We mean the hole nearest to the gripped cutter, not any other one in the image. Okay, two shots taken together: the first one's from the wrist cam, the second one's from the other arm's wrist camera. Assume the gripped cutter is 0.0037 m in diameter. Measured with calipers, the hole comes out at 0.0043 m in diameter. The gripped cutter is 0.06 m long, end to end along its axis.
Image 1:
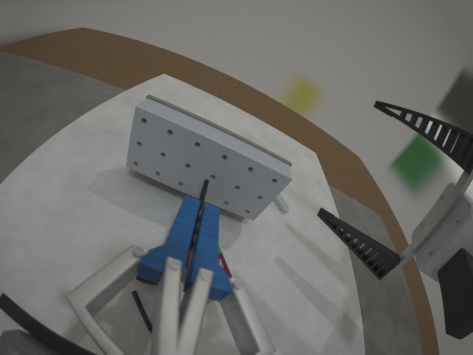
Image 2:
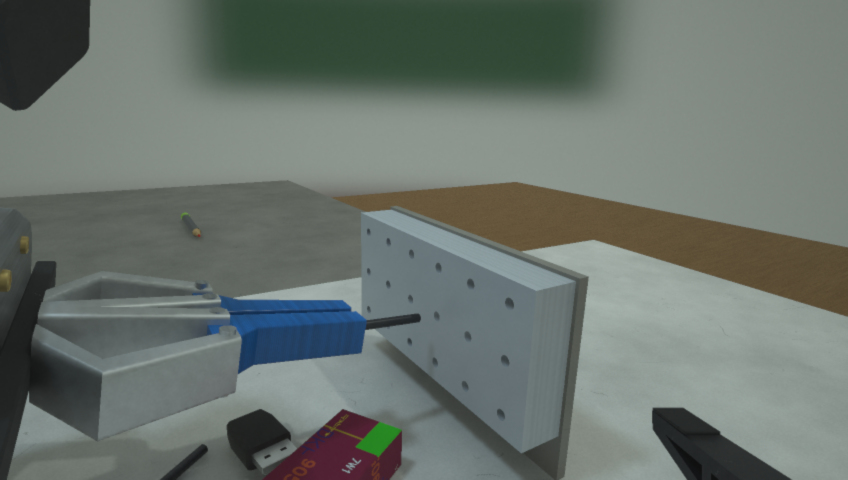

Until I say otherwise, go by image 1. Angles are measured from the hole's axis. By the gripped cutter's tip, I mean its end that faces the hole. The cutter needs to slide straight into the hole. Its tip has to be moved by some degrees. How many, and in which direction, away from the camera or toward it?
5 degrees, toward the camera.
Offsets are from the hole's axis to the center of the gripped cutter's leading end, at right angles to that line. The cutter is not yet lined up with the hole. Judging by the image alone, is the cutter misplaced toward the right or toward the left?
Toward the left
